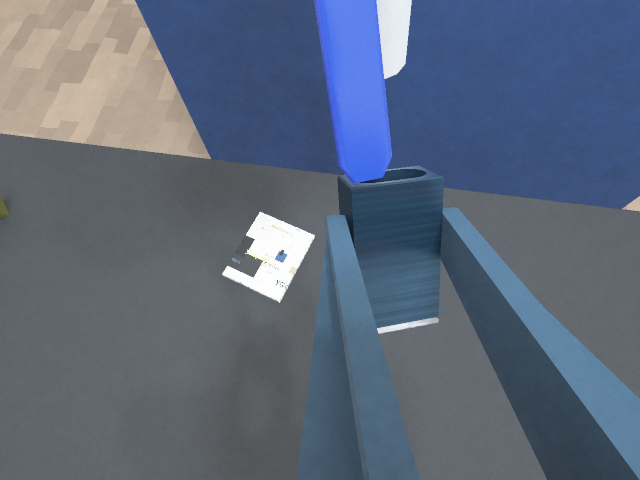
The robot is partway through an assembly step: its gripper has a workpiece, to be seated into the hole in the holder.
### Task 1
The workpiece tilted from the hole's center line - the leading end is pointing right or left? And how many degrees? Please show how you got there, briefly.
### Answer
Leading end at x=367, y=179
30 mm back along its center line: x=348, y=27
If it were straight, that would be at x=362, y=24
The difference has a component of 14.1 px left
At about 5.28 px/mm, that's 14.1 / 5.28 = 2.7 mm
Its tail end leans asin(2.7 / 30) = 5° that way, so its leading end points right
=> right, 5°
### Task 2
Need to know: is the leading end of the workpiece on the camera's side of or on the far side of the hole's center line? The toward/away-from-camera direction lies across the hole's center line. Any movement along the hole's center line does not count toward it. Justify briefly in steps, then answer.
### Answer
Leading end at x=367, y=179, hole at x=388, y=175
Gap along the axis ≈ 0.7 mm
Pushed straight in, it lands at x=367, y=182
Its miss has a component of 6.2 px towards the camera
Scale that way ≈ 1.11 px/mm
Offset = 6.2 / 1.11 = 5.6 mm
=> camera's side
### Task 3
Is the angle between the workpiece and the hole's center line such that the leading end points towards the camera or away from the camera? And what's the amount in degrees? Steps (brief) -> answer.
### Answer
If it were straight, the workpiece would be seen about 76° from end-on
It's seen about 77° from end-on
Its tail end leans 77 - 76 = 1° away from the camera, so its leading end points towards the camera
=> towards, 1°
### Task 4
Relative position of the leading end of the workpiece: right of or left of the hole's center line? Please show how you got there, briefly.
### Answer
Leading end at x=367, y=179, hole at x=388, y=175
Gap along the axis ≈ 0.7 mm
Pushed straight in, it lands at x=367, y=182
Its miss has a component of 20.5 px left
Scale that way ≈ 4.53 px/mm
Offset = 20.5 / 4.53 = 4.5 mm
=> left
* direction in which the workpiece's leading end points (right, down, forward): [0.16, 0.93, 0.34]
